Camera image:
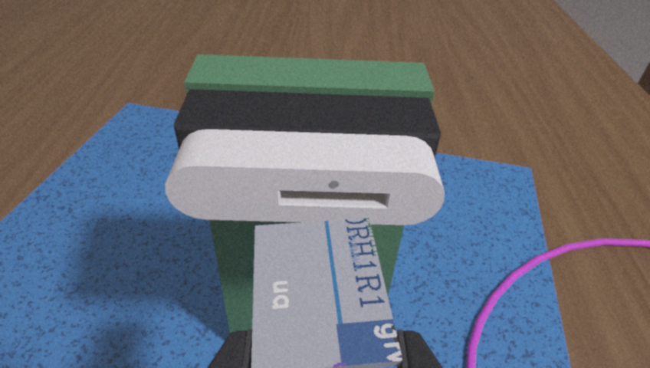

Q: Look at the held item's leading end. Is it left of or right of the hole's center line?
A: Left
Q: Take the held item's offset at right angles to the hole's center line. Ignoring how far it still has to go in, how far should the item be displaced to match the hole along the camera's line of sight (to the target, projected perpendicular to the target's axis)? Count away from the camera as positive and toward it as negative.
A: +5.2 mm
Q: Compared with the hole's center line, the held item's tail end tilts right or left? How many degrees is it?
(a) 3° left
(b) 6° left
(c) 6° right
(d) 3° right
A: c
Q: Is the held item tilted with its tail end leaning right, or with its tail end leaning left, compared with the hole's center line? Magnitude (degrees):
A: Right, 6°
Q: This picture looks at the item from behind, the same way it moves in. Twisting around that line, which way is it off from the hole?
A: Counterclockwise.
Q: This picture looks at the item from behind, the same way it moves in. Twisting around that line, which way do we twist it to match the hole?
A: Clockwise.
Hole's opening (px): [333, 199]
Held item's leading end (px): [312, 224]
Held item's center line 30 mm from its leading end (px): [326, 358]
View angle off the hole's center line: 43°
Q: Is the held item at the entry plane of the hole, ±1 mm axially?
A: No
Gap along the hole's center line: 13.4 mm
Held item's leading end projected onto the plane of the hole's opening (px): [313, 183]
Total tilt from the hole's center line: 6°
